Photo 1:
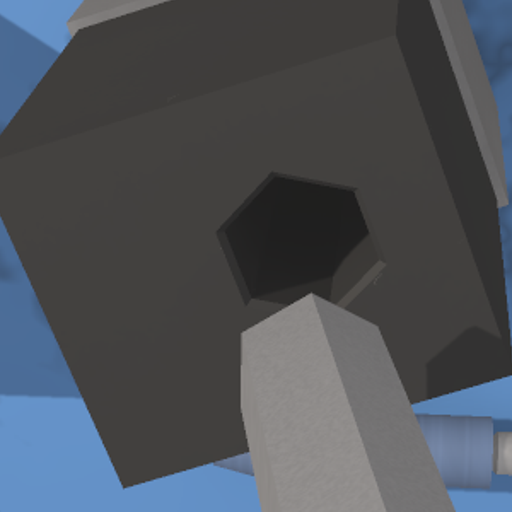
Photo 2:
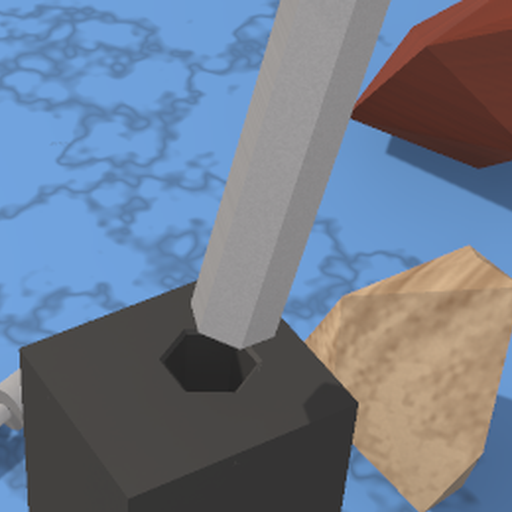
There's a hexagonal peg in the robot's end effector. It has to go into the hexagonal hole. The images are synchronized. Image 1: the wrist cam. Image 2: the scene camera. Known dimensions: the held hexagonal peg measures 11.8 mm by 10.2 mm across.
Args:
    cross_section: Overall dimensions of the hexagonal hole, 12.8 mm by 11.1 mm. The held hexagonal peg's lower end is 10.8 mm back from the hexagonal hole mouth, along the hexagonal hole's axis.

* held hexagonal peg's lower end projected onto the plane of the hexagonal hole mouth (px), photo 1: (318,296)
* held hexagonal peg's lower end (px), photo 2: (231,323)
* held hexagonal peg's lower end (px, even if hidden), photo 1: (308,362)
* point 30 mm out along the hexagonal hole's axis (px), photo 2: (221,187)
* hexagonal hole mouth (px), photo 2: (210,359)
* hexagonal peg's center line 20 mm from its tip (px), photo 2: (271,196)
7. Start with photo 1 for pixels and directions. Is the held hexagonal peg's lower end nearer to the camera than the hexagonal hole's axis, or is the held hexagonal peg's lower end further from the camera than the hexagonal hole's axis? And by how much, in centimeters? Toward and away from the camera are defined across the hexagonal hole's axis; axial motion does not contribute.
0.41 cm further
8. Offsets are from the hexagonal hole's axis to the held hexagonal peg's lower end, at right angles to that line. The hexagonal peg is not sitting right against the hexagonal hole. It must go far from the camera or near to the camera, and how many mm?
Near to the camera, by 4.1 mm.
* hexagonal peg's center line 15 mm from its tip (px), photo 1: (338,462)
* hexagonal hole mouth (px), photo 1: (301,248)
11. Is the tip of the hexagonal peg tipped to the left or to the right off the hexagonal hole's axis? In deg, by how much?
11° left
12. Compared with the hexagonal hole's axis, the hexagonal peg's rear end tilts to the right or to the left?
right
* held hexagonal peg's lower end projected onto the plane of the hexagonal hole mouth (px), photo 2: (226,381)
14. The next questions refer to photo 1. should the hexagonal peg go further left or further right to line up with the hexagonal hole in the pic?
further left
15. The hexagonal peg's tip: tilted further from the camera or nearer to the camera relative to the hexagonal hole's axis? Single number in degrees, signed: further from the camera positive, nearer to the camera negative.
5
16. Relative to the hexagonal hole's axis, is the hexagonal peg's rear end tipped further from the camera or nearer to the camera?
nearer
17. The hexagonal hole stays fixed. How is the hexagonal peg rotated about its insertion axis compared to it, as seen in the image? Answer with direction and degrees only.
clockwise 21 degrees
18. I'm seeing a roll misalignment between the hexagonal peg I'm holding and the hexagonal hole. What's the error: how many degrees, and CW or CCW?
21° CW
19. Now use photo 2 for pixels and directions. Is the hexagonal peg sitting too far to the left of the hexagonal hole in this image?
No
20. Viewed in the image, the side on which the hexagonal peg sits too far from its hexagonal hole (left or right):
Right
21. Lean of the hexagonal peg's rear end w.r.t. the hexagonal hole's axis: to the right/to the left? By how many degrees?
11° right
